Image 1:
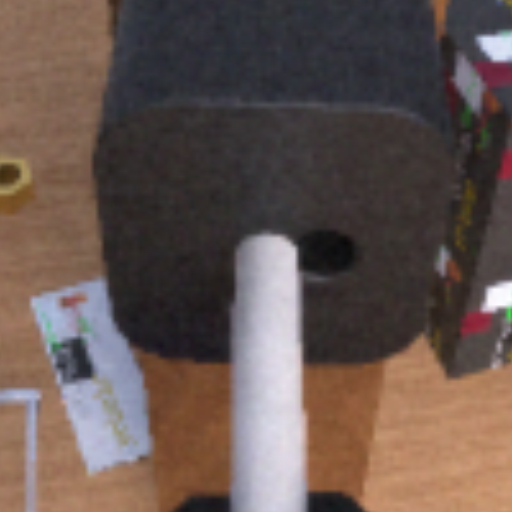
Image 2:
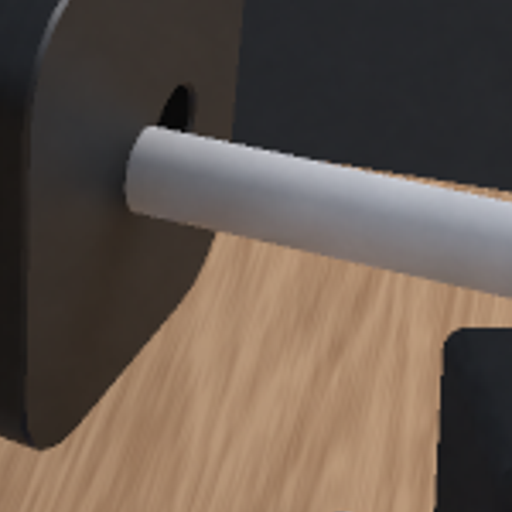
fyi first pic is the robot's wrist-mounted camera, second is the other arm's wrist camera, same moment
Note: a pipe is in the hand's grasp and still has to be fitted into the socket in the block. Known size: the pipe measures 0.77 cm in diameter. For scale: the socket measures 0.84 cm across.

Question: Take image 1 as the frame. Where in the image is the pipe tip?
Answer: (266, 257)

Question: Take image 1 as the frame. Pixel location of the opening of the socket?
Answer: (323, 256)

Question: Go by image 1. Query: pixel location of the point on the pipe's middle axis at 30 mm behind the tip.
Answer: (268, 449)

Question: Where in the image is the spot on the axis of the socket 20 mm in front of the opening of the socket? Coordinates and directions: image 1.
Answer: (326, 385)

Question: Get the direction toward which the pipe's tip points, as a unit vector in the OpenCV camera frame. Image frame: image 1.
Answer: [-0.03, -0.80, 0.60]

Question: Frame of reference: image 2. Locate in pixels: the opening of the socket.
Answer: (174, 131)

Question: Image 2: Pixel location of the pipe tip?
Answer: (144, 169)

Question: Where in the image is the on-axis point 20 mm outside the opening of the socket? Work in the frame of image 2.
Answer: (379, 193)

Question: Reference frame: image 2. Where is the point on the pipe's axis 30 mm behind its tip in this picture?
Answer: (472, 242)

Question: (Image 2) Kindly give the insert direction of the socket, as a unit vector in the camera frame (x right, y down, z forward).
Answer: [-0.90, -0.30, 0.32]

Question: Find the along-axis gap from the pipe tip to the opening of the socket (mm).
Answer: 0.5 mm

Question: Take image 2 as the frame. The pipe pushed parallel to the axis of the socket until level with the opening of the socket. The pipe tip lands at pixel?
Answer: (139, 167)

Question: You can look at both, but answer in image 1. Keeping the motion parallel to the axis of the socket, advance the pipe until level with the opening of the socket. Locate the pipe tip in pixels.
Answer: (266, 254)

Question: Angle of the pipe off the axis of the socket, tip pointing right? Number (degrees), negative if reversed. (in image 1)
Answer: -1

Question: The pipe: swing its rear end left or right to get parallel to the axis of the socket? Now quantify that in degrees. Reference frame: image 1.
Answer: Left, 1 degree

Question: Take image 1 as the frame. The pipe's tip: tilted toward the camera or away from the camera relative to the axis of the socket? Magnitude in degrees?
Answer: Away, 5 degrees

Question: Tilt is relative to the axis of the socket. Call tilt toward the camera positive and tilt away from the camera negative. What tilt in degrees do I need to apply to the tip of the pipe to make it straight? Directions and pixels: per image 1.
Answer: +5°

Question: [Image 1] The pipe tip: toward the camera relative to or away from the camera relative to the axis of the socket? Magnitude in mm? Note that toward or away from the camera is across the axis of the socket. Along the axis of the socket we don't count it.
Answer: Toward, 0.2 mm

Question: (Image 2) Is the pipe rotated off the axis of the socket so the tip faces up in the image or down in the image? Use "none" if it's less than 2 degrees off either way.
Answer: Down

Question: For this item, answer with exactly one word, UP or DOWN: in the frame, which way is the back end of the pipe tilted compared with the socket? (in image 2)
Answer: UP
